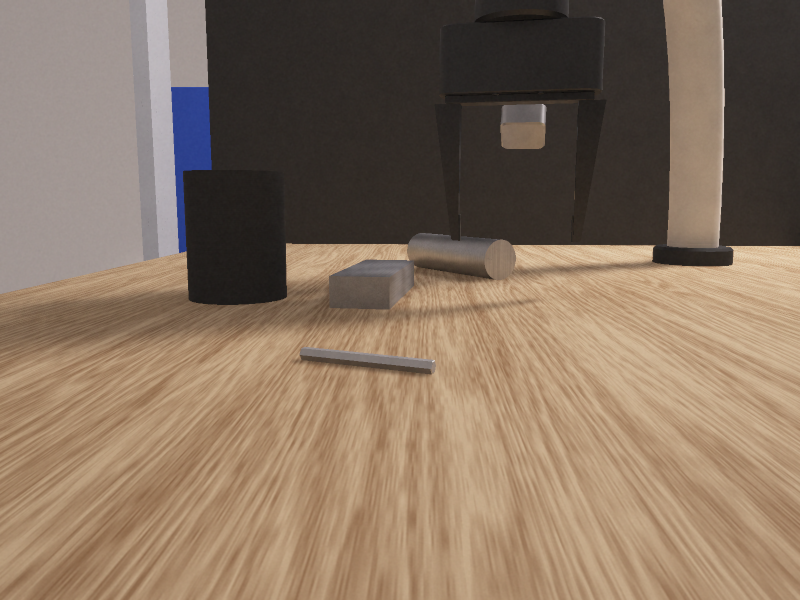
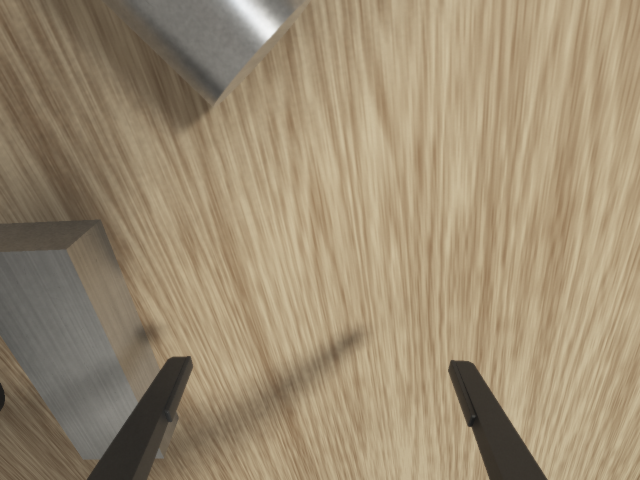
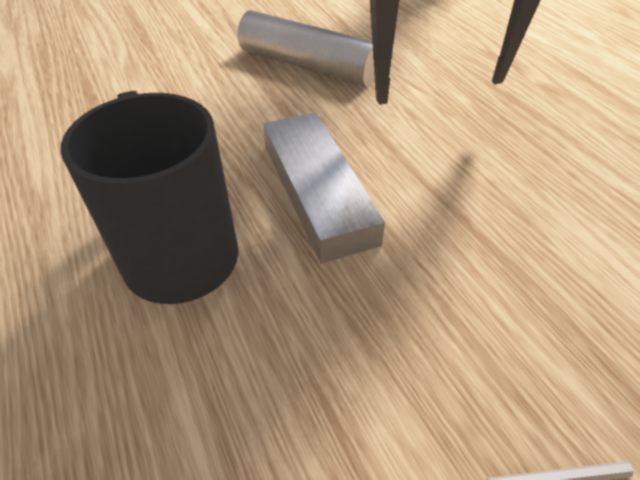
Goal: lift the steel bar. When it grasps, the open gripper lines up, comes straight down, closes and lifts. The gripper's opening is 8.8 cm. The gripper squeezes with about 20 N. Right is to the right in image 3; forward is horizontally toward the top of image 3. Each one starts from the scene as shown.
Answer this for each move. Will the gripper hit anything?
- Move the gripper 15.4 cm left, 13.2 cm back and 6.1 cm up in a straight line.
Yes
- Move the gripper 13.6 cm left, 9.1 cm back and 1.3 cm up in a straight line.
Yes
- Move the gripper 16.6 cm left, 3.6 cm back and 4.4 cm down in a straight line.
Yes
